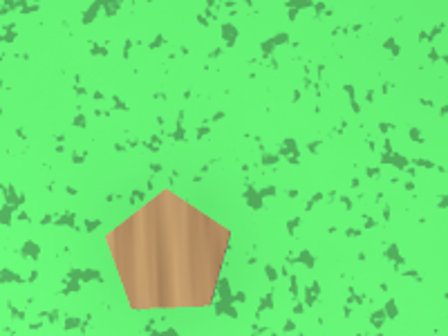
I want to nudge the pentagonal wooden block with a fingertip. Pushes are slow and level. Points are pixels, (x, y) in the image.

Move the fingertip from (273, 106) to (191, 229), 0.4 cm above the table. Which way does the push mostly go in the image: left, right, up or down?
down

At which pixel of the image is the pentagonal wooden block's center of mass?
(170, 255)

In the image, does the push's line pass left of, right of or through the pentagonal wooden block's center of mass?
Through it

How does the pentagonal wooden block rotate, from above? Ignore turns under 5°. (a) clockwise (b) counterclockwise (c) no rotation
c
